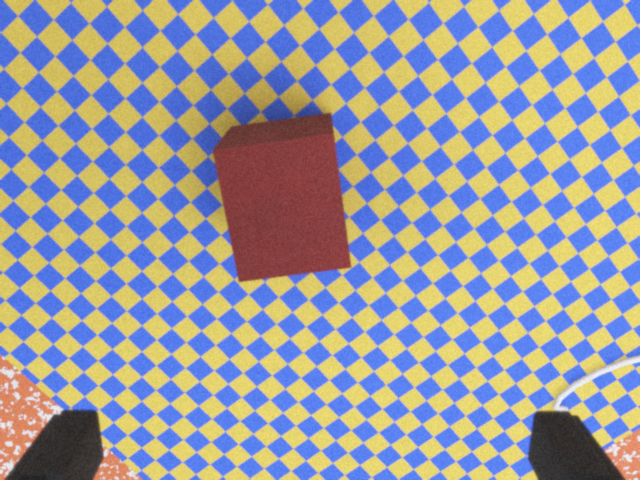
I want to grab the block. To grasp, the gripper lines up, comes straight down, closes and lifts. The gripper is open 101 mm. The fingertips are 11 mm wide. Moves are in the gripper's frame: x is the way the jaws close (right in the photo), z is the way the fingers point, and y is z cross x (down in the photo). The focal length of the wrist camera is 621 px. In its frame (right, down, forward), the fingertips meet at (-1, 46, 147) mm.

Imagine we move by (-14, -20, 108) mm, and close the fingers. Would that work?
Yes.

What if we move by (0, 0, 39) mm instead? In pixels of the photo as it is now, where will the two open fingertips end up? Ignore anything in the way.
(145, 349) and (487, 350)

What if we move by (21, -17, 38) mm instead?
(211, 299) and (566, 300)

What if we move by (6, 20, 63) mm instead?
(187, 365) and (481, 365)

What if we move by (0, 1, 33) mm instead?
(139, 363) and (492, 364)

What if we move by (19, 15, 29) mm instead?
(205, 412) and (555, 413)

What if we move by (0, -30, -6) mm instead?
(76, 333) and (555, 334)

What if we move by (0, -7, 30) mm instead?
(134, 343) and (497, 344)
